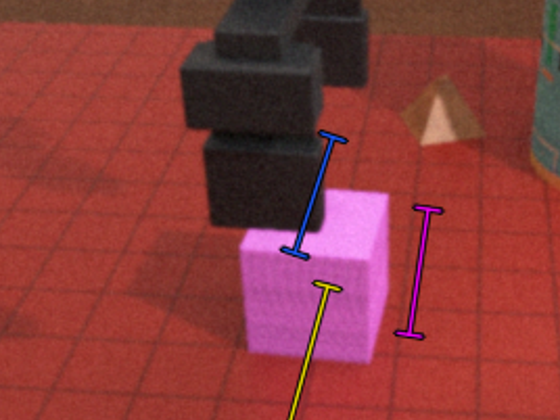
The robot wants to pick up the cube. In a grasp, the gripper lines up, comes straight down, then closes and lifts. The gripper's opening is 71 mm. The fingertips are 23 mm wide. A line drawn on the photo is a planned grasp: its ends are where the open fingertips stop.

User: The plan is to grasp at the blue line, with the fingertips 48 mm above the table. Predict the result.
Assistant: The fingers miss it, and close on air.
